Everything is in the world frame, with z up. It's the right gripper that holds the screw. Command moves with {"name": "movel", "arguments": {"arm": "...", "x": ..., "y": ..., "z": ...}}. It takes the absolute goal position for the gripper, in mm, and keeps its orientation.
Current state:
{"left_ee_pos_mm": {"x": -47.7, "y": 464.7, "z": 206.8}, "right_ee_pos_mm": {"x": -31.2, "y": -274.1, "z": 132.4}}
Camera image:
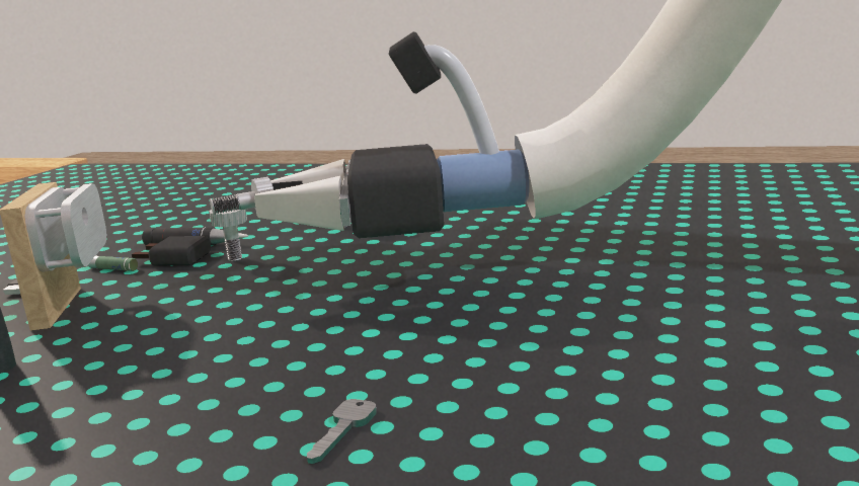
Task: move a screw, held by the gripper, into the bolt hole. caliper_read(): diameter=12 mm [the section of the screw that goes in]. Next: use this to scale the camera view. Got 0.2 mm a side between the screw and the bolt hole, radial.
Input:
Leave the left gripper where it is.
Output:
{"name": "movel", "arguments": {"arm": "left", "x": -47.7, "y": 464.7, "z": 206.8}}
